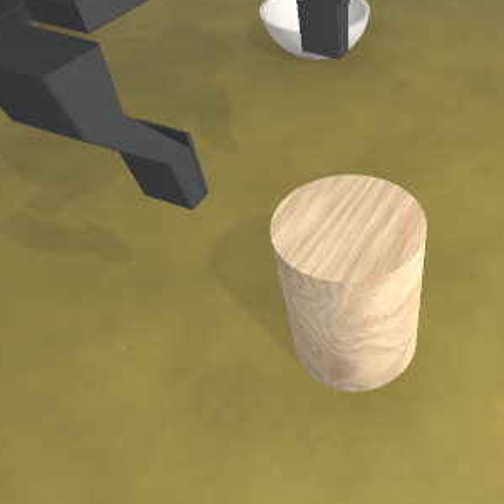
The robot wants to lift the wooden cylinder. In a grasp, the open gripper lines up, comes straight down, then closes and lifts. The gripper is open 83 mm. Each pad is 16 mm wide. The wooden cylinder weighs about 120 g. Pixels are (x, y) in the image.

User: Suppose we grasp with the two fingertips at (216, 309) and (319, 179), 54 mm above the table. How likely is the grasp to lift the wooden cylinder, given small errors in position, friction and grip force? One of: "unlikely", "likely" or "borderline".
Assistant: unlikely
